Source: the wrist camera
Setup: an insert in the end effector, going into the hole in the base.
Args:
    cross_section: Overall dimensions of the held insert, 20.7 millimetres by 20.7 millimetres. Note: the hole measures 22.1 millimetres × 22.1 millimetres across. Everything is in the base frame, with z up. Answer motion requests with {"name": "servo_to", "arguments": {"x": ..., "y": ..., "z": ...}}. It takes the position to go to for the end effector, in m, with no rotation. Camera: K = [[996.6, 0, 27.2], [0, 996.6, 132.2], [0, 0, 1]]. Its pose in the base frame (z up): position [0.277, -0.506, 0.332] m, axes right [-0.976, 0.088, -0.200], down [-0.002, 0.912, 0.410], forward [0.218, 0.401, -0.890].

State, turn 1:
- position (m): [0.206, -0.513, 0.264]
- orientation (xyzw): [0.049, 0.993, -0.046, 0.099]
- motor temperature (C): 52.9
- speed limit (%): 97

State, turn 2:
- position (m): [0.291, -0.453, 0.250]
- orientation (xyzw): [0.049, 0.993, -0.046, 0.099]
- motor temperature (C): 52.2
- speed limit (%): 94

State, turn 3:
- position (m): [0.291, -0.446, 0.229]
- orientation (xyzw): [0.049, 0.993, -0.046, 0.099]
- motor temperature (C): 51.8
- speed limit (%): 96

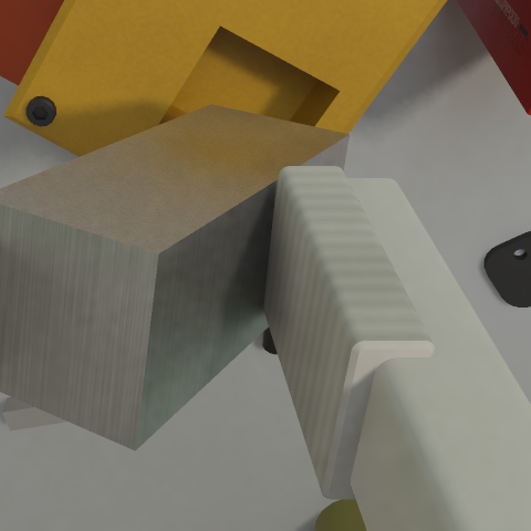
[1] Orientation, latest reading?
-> [0.049, 0.993, -0.046, 0.099]

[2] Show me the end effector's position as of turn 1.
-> [0.206, -0.513, 0.264]

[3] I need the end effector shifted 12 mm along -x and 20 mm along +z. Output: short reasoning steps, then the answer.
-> Now at [0.291, -0.446, 0.229]
Move by [-0.012, 0.000, 0.020]
x: 0.291 - 0.012 = 0.279
y: -0.446 + 0.000 = -0.446
z: 0.229 + 0.020 = 0.249
=> {"name": "servo_to", "arguments": {"x": 0.279, "y": -0.446, "z": 0.249}}
